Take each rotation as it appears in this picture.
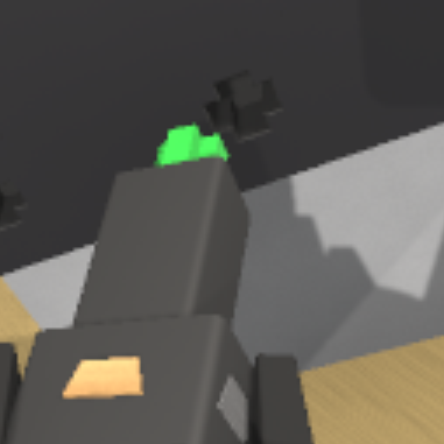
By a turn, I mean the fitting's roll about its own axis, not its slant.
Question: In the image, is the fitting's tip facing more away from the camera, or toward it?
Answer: Away

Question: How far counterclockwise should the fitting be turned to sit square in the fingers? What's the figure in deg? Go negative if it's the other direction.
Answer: -26
